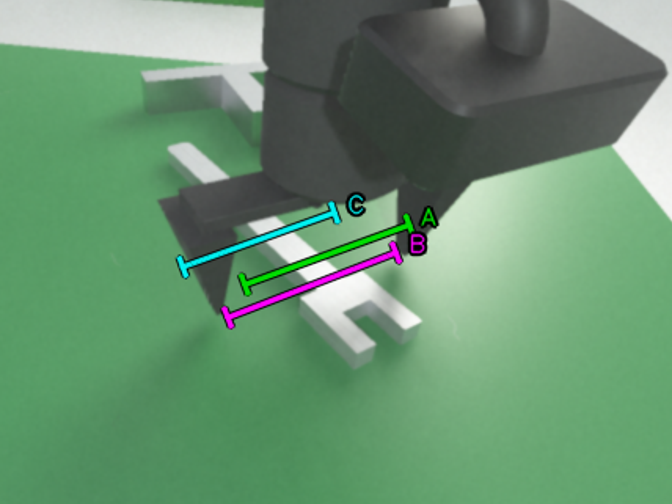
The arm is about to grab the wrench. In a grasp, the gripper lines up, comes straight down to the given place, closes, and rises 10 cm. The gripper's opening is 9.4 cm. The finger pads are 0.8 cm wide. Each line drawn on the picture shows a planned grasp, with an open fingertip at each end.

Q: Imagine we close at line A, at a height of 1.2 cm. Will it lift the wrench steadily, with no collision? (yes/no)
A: no
